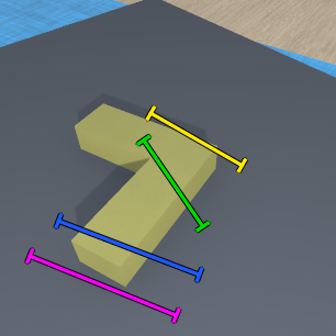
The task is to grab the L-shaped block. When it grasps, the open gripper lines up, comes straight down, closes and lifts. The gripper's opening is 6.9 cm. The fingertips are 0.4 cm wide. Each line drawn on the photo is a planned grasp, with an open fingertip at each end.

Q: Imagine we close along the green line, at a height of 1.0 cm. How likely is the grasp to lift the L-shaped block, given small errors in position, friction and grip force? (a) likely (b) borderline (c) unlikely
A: c
